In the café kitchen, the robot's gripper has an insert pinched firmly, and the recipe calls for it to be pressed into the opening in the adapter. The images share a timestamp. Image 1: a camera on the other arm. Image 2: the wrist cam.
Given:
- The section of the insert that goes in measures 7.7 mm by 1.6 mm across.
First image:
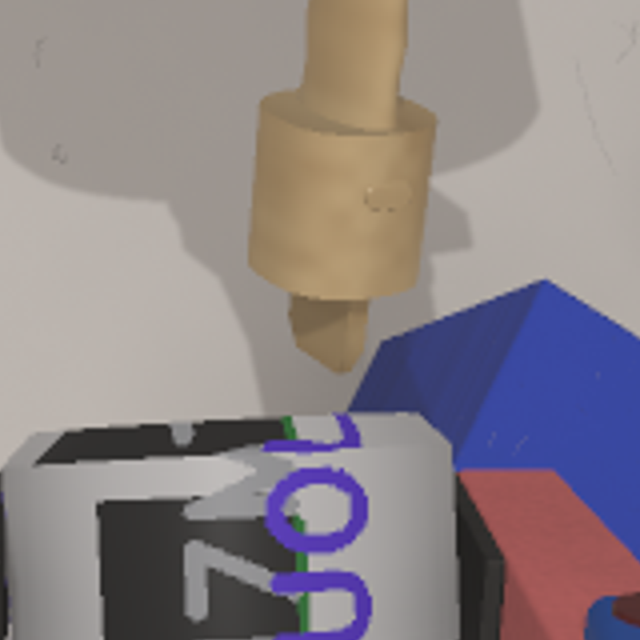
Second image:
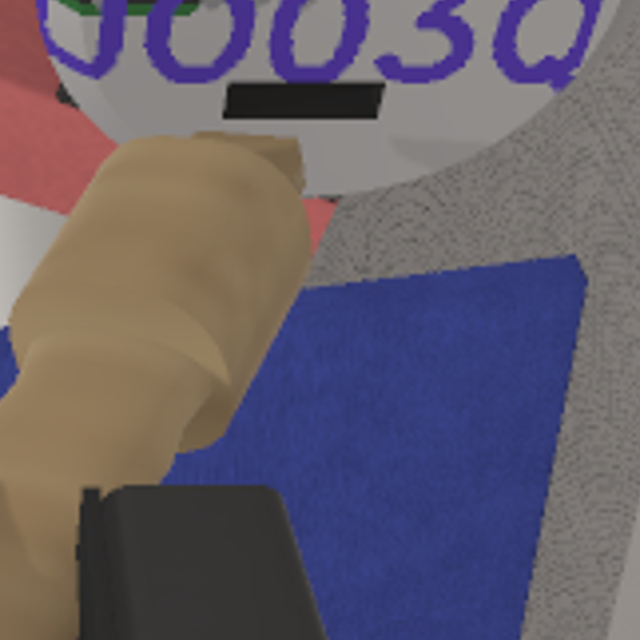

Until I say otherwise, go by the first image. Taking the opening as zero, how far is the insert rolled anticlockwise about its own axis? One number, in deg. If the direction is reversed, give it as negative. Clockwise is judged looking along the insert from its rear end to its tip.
16

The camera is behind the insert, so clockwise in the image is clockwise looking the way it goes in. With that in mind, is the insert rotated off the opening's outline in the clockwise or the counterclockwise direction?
It's rotated off in the counterclockwise direction.

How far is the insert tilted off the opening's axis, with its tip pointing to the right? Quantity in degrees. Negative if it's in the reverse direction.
-8

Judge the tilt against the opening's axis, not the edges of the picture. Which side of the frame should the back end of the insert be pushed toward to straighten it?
Left

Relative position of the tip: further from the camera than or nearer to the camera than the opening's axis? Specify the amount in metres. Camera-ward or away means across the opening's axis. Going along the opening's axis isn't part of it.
nearer, 0.0036 m

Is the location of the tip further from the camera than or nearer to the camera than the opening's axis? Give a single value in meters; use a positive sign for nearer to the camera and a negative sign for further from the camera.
0.0036

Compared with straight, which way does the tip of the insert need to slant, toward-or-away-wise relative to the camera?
Toward the camera

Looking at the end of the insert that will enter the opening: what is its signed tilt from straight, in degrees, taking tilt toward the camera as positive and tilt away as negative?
-26°

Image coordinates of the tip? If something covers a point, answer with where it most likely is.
(322, 359)

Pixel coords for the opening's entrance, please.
(320, 419)

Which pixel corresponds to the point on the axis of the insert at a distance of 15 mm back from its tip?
(342, 158)

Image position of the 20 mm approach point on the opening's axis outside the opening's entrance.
(308, 150)

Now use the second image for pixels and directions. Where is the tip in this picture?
(249, 143)

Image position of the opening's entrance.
(303, 99)

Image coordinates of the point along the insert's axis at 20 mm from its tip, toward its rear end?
(106, 390)

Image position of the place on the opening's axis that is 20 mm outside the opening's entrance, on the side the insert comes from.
(350, 363)

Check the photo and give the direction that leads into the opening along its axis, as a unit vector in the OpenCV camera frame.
[0.00, -0.81, 0.58]

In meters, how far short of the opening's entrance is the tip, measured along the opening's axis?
0.0043 m

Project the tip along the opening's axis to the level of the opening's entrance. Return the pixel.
(241, 90)

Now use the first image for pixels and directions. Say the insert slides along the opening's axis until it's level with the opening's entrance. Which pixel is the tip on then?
(325, 418)
